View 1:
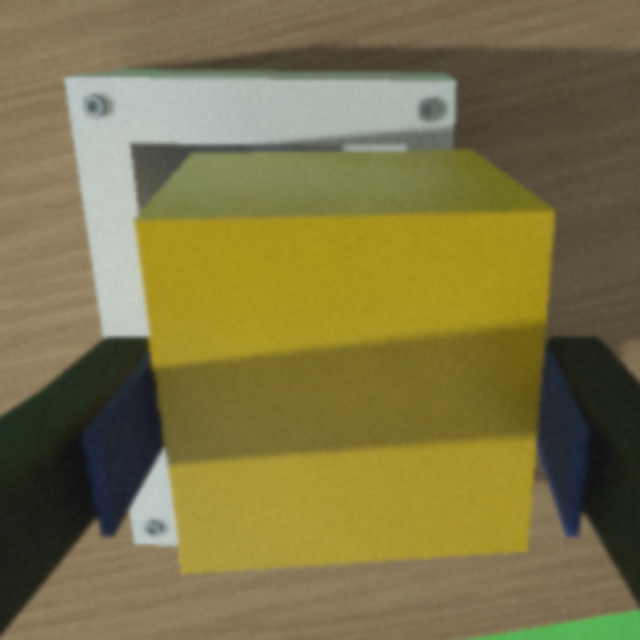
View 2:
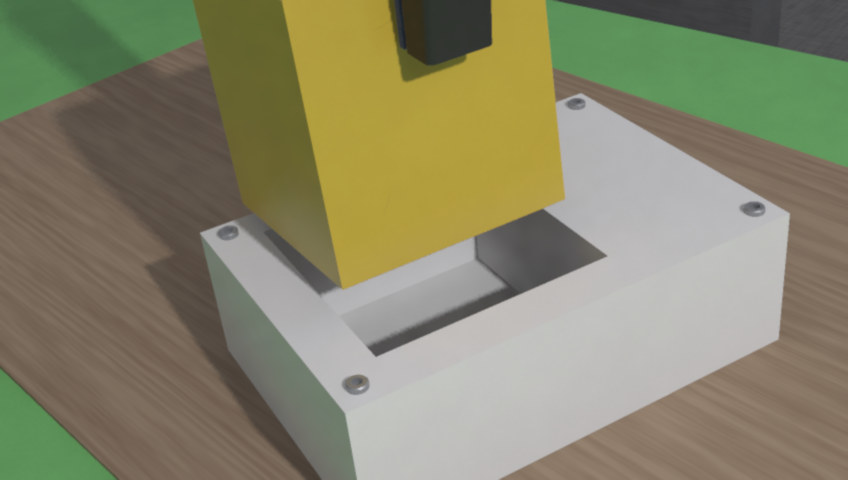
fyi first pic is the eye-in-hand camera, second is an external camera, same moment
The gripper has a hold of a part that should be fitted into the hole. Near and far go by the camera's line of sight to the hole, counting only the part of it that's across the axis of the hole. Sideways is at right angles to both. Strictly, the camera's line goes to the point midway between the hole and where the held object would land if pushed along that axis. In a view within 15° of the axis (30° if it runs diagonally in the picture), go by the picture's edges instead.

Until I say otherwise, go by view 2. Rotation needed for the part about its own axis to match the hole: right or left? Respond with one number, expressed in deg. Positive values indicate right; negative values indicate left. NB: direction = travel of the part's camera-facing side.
-1

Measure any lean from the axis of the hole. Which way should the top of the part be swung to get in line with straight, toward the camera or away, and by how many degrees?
Toward the camera, 6°

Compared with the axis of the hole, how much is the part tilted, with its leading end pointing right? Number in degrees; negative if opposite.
2

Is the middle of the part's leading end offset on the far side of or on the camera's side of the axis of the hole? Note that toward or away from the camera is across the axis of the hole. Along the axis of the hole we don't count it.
far side

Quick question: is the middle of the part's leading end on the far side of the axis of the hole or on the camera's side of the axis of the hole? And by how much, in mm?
far side, 12.9 mm
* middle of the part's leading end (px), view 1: (338, 286)
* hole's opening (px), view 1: (276, 279)
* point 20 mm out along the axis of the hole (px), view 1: (262, 307)
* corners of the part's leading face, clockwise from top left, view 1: (191, 153), (471, 149), (462, 398), (218, 409)
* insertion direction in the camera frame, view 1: [0.00, -0.41, 0.91]
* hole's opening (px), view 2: (428, 243)
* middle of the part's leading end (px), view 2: (397, 201)
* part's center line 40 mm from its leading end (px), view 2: (368, 42)
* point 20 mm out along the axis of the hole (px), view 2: (419, 168)
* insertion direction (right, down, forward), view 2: [0.10, 0.83, 0.55]
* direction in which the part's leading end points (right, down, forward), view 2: [0.15, 0.87, 0.46]
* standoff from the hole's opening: 4.4 mm
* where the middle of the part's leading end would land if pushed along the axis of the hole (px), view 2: (399, 217)
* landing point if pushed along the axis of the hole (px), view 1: (339, 280)
